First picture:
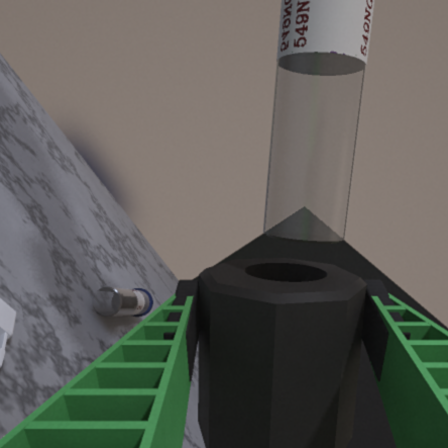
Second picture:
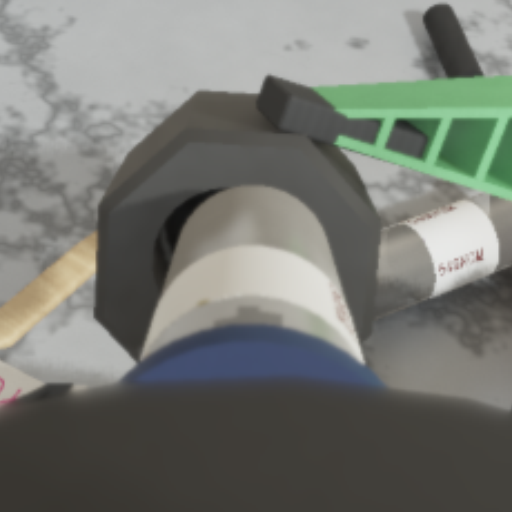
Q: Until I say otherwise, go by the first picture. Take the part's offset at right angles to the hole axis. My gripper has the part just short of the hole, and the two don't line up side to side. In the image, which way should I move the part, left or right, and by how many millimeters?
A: Left, 6 mm
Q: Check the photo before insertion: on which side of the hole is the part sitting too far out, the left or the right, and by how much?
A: The right, 6 mm
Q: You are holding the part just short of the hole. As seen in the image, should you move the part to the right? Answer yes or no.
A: No
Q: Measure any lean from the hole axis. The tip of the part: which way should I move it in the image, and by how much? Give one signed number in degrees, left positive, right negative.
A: -2°
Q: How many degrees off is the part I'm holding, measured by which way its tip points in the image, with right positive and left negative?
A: -2°
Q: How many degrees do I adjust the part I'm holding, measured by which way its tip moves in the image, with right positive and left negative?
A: 2°
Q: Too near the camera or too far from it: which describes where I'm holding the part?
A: Too near the camera.
